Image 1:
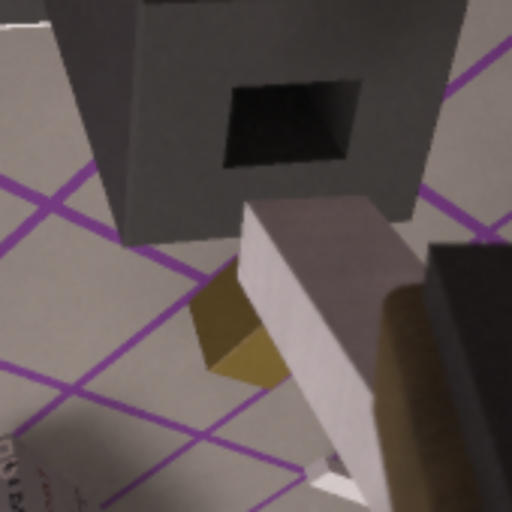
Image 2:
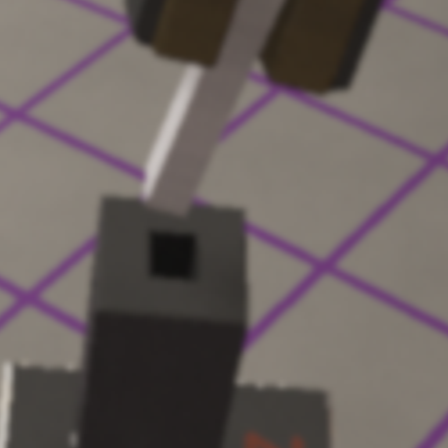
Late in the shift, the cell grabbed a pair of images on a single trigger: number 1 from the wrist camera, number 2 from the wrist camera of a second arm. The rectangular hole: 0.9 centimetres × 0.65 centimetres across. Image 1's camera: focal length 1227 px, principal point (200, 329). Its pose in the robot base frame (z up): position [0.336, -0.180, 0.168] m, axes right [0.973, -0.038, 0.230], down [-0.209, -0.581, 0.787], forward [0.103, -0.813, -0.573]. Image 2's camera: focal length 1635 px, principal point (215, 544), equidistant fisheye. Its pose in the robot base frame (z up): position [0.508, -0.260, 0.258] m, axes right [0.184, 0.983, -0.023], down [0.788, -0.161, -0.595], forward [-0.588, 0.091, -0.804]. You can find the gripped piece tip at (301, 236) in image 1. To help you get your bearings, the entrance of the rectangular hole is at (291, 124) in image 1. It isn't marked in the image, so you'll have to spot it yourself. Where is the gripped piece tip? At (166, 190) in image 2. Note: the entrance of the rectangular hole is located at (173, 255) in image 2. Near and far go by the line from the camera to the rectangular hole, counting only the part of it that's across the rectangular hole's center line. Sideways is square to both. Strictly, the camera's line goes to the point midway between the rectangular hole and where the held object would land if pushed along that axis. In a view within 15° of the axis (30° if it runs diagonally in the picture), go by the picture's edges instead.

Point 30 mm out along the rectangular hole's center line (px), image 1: (469, 458)
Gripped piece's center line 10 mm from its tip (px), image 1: (359, 319)
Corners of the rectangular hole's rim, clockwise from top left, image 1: (232, 86), (362, 79), (346, 159), (222, 168)
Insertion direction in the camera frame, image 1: [-0.25, -0.68, 0.69]
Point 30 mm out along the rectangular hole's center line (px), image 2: (204, 72)
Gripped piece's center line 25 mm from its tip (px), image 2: (232, 38)
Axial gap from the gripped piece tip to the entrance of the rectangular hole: 9.3 mm
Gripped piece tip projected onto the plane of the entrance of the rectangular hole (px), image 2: (157, 243)
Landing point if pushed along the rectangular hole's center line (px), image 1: (259, 151)

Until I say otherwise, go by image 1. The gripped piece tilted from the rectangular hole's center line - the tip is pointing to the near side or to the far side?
Far side

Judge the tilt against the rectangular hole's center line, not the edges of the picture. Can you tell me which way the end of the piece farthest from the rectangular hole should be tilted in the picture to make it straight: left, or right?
Left

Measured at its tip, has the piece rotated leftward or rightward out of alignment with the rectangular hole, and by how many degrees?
Leftward, 5°

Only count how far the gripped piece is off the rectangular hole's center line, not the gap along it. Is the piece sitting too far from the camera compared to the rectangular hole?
Yes

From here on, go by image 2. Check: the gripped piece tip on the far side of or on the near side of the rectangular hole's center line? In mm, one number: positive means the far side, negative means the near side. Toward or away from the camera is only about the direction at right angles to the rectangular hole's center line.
1.8

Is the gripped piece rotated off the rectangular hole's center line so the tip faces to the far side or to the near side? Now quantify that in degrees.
Near side, 1°
